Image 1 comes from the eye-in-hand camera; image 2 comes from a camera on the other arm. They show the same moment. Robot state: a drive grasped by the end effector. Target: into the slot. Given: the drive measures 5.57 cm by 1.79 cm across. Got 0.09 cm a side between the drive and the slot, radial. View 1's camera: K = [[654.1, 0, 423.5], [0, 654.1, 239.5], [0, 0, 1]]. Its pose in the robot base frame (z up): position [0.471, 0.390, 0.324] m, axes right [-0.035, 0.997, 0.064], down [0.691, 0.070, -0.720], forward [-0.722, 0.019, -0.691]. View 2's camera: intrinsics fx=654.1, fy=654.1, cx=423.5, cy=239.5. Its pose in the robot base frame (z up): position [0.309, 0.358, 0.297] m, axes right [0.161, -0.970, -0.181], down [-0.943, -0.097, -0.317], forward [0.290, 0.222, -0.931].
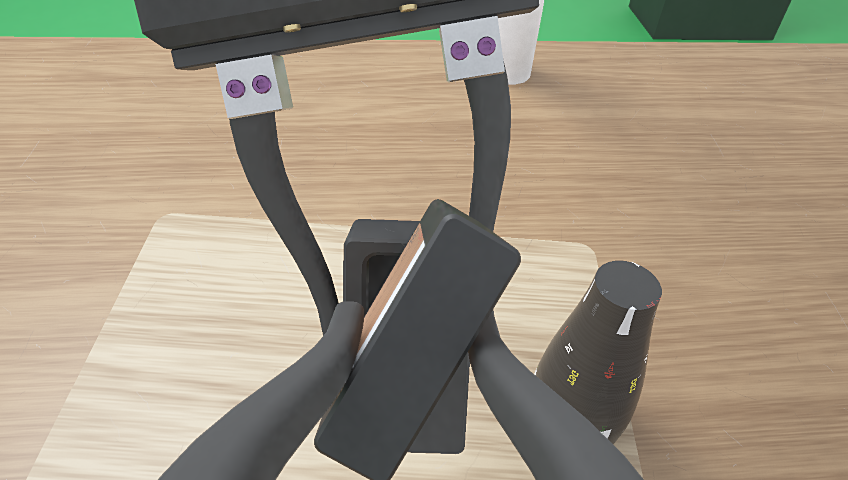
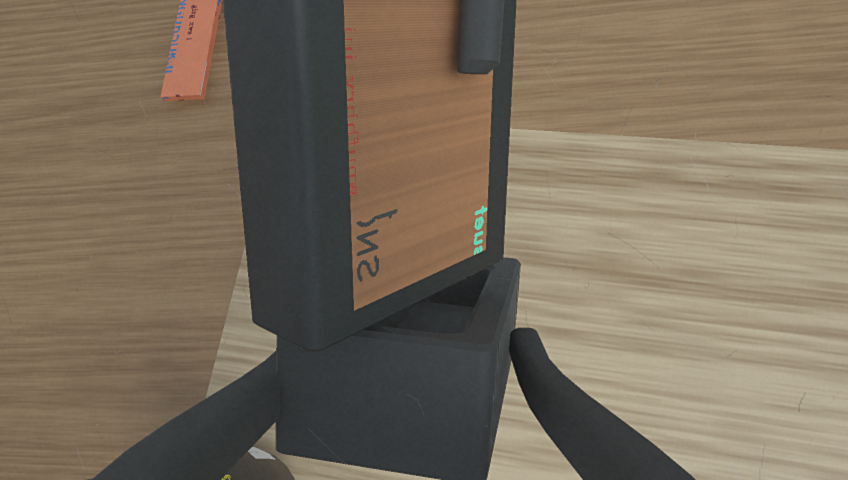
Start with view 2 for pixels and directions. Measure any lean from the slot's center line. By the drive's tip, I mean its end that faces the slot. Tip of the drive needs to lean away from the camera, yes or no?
No

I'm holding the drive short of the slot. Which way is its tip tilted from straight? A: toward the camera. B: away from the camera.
B

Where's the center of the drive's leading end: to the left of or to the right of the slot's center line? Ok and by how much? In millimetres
Left, 9.2 mm

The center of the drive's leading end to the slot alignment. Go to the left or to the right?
Right

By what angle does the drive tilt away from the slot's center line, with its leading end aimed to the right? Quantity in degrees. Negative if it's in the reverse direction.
3

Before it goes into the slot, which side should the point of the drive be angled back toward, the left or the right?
It should be angled back toward the left.

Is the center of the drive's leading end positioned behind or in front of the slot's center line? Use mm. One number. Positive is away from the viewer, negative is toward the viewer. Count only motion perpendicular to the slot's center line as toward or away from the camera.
-18.5

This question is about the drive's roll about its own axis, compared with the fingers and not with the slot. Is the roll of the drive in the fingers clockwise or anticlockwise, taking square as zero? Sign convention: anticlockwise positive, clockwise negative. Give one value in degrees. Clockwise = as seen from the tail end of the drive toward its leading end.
-28

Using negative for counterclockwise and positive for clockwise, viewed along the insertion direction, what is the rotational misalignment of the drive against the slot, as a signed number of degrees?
+28°

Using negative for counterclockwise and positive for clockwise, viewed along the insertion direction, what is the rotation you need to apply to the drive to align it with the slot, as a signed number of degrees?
-28°
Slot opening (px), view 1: (395,342)
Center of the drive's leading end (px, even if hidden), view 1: (413,289)
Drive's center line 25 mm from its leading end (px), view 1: (414,305)
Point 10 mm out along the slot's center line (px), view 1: (394,356)
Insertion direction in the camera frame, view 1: [0.00, -0.26, 0.97]
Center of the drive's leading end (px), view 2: (392,288)
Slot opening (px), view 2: (435,287)
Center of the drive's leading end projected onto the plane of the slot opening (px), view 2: (391,310)
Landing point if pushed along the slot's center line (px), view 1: (414,284)

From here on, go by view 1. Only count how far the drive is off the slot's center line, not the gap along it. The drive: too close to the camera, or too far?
Too close

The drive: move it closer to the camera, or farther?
Farther
